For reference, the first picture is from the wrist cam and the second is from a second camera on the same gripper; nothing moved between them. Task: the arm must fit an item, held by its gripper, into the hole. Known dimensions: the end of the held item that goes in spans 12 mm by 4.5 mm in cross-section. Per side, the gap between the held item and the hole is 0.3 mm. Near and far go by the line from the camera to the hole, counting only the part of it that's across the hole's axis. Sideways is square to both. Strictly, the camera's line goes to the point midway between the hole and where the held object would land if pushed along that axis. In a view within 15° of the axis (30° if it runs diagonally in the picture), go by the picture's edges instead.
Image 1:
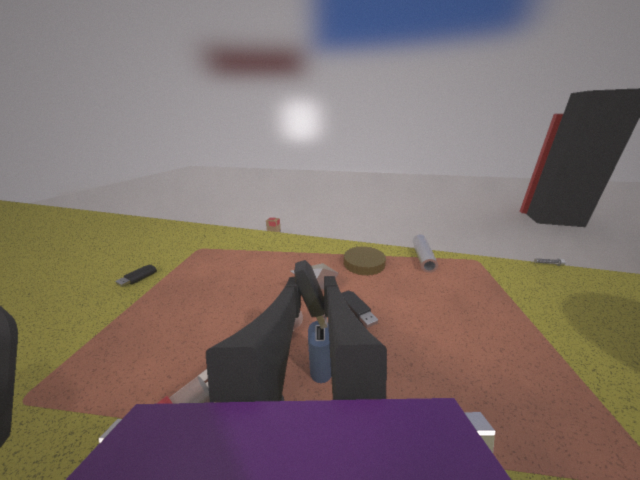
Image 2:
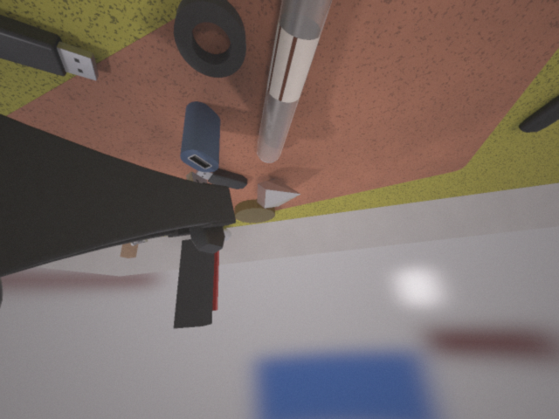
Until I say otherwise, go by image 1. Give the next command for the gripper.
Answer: Swing the item's back end 17° to the right, pivoting on its leading end. Move the item 3.0 mm to the left and 1.0 mm toward the viewer. Then push it straight in.
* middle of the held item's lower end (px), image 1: [324, 321]
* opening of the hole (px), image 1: [320, 332]
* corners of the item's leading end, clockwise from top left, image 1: [320, 315], [327, 314], [327, 327], [321, 329]
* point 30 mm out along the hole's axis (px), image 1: [319, 298]
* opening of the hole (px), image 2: [200, 162]
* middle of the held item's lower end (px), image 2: [196, 177]
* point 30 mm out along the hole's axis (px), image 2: [196, 208]
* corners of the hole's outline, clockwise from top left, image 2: [188, 158], [195, 155], [211, 165], [205, 168]
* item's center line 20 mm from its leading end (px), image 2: [202, 204]
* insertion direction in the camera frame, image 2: [-0.08, -0.92, 0.39]
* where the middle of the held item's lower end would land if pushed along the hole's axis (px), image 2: [197, 164]
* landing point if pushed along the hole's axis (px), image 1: [324, 331]
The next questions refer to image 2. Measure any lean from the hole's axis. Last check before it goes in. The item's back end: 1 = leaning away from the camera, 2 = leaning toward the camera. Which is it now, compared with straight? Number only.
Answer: 2
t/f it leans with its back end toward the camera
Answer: true
